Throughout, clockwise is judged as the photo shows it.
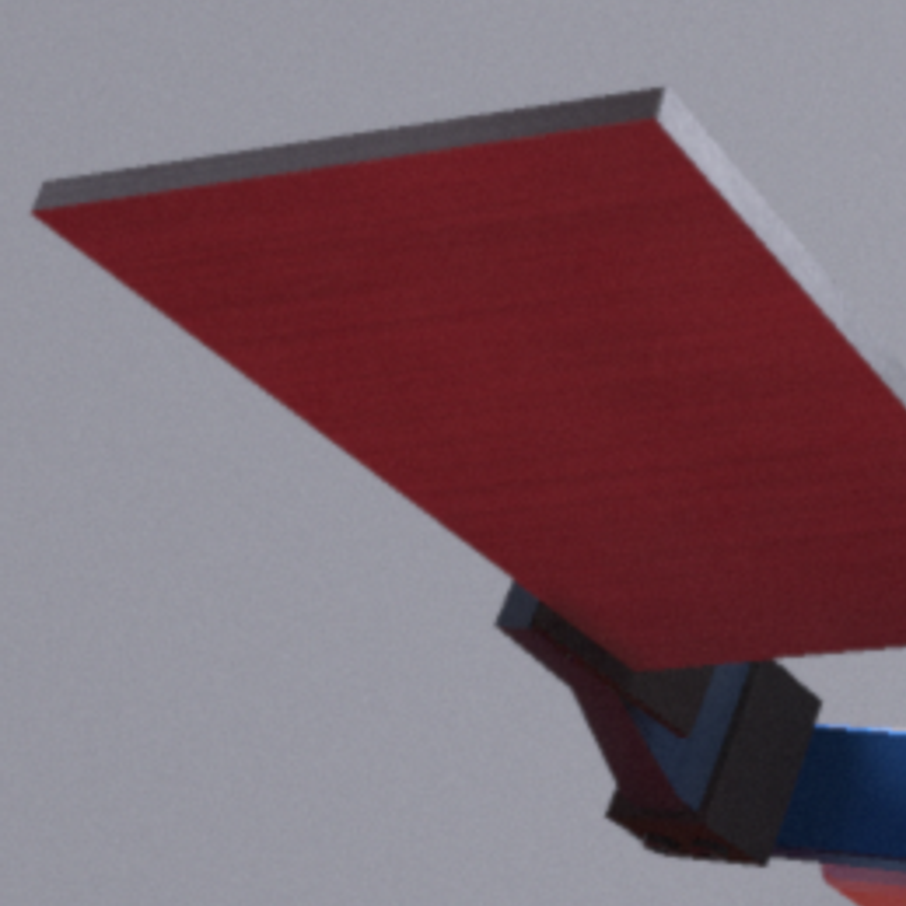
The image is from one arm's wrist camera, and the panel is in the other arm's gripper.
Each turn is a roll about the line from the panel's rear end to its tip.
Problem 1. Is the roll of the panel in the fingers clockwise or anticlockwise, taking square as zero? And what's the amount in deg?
Anticlockwise, 9 degrees
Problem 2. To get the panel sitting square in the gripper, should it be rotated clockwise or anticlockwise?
Clockwise
